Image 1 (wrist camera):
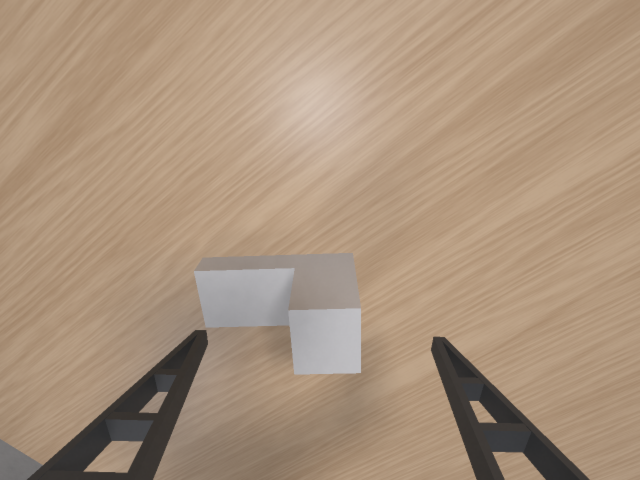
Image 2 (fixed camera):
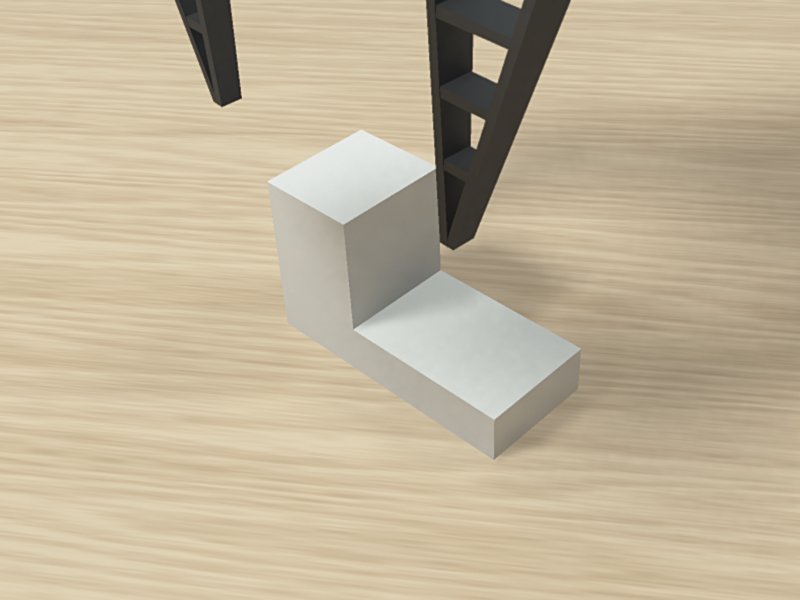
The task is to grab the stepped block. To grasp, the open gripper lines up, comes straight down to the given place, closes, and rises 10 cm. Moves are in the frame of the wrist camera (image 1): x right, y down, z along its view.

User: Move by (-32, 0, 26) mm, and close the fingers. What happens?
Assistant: A finger hits the stepped block on the way in.

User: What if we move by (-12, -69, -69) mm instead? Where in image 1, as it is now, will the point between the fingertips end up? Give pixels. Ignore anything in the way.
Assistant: (246, 33)
